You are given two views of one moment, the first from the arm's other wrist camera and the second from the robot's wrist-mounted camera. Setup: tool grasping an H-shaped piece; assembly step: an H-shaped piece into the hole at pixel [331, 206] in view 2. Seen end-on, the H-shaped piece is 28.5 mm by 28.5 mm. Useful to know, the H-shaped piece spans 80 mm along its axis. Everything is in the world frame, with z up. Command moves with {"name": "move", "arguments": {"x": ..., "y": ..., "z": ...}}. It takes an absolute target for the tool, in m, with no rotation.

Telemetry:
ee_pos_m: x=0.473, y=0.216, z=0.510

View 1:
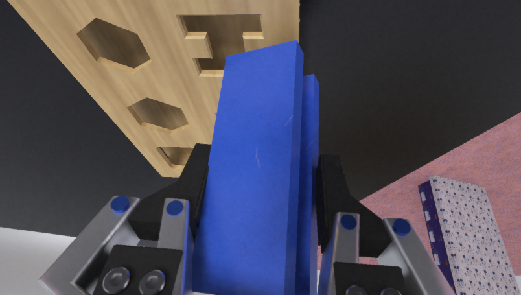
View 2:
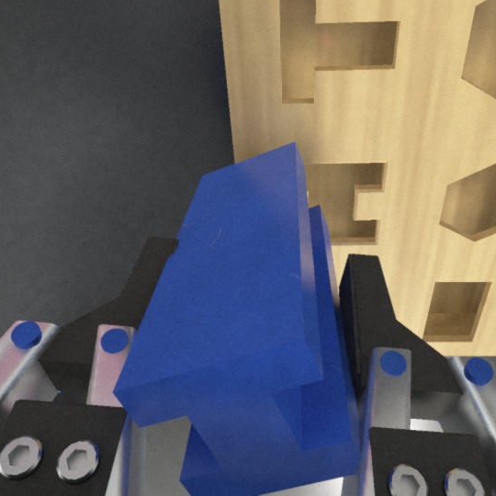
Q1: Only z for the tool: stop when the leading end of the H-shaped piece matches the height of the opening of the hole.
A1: {"name": "move", "arguments": {"x": 0.473, "y": 0.216, "z": 0.504}}
